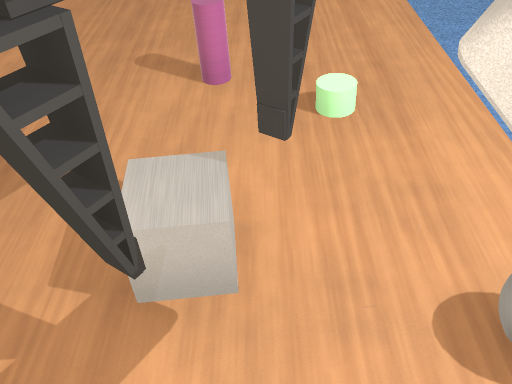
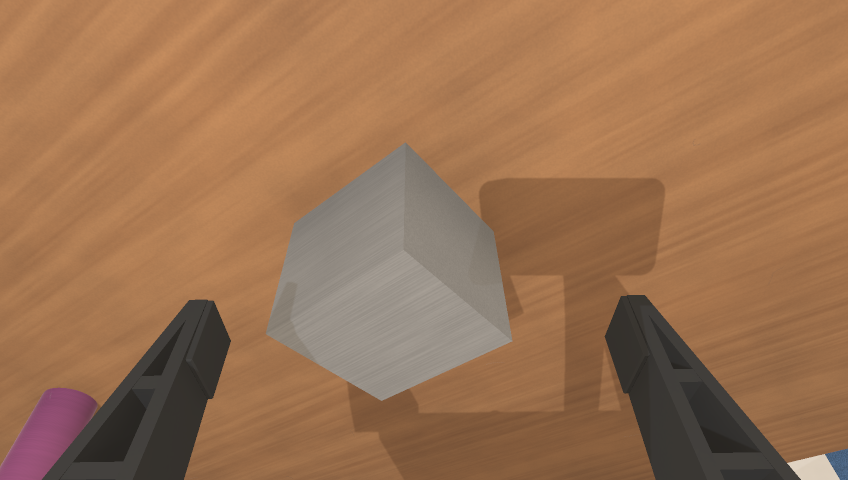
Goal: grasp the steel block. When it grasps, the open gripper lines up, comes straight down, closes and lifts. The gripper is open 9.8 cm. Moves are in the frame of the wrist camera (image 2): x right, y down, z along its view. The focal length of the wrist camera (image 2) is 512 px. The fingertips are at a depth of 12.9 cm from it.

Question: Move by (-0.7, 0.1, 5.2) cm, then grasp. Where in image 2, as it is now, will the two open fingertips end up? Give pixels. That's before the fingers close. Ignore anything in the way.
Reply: (261, 300) and (537, 297)

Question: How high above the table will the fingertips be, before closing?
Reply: 3.7 cm

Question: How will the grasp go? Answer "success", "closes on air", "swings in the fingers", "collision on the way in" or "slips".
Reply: success

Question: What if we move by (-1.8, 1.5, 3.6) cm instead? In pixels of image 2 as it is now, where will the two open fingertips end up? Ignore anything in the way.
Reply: (211, 349) and (515, 345)

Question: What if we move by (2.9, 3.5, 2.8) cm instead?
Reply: (354, 421) and (672, 416)

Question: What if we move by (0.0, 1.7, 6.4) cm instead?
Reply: (290, 339) and (549, 336)

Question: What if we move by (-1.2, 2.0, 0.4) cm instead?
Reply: (183, 394) and (560, 389)

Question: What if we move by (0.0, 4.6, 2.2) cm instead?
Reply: (252, 466) and (584, 462)
